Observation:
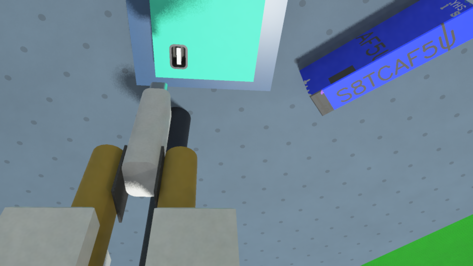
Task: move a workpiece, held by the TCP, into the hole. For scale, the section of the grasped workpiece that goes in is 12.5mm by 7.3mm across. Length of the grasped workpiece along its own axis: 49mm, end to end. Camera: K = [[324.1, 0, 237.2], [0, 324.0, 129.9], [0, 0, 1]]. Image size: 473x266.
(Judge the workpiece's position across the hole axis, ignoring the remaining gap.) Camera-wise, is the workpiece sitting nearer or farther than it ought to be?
nearer

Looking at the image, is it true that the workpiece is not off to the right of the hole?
Yes

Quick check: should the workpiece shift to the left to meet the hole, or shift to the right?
It should shift to the right.

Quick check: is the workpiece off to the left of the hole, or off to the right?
It's off to the left.
